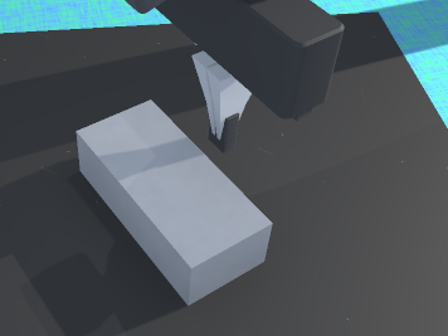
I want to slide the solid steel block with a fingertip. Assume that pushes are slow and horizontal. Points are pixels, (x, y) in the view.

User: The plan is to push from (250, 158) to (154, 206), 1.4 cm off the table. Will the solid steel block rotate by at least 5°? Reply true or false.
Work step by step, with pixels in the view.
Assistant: In the view, it goes mostly left.
The center of mass is at (168, 194). Projected to the push's height, it's at (167, 200).
The push's line passes through the center of mass.
Pushing left, through the center of mass, slides it with almost no turn.
Answer: false
